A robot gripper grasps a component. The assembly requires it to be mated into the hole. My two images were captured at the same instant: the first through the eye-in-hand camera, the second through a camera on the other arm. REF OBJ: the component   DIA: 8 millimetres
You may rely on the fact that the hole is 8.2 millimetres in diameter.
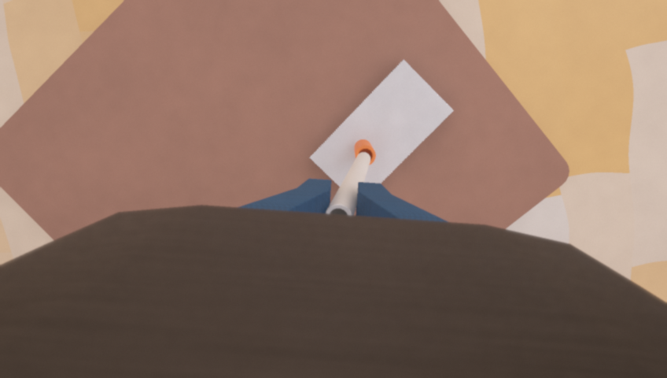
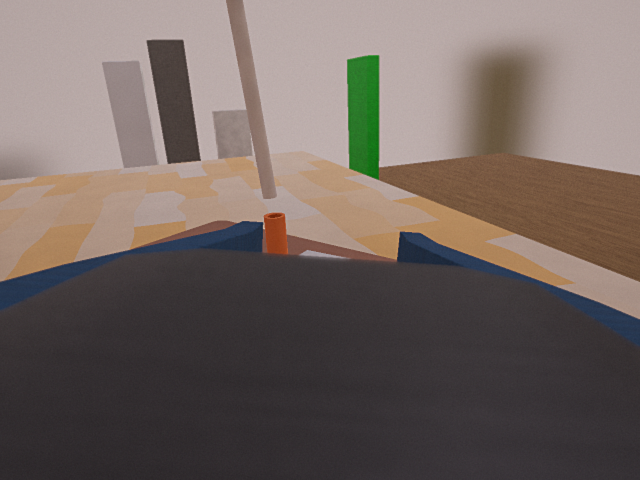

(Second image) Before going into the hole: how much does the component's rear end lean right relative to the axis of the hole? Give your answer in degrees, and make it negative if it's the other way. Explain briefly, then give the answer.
Tip at (270, 197)
50 mm back along its center line: (253, 104)
If it were straight, that would be at (261, 103)
The difference has a component of 8.5 px left
At about 1.95 px/mm, that's 8.5 / 1.95 = 4.4 mm
Its rear end leans asin(4.4 / 50) = 5° that way, so its tip points right
=> -5
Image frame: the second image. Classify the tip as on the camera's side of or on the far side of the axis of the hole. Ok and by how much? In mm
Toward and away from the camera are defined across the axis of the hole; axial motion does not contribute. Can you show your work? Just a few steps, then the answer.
Tip at (270, 197), hole at (274, 215)
Gap along the axis ≈ 11.1 mm
Pushed straight in, it lands at (271, 216)
Its miss has a component of 0.4 px towards the camera
Scale that way ≈ 0.51 px/mm
Offset = 0.4 / 0.51 = 0.8 mm
=> Camera's side, 0.8 mm
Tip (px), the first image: (363, 159)
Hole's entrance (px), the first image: (365, 155)
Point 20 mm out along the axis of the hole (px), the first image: (366, 159)
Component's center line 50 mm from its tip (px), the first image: (357, 173)
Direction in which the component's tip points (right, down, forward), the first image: [0.12, -0.19, 0.97]
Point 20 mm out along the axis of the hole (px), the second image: (271, 180)
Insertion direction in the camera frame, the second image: [0.04, 0.94, 0.34]
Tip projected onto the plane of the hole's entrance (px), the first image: (362, 156)
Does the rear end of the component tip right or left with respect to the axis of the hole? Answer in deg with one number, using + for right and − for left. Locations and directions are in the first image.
-5
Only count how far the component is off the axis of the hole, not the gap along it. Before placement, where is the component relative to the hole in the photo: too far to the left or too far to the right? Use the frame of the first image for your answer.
It's too far to the left.
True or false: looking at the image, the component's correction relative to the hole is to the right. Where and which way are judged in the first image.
True
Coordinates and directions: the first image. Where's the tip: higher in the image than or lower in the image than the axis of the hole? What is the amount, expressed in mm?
Lower, 0.7 mm
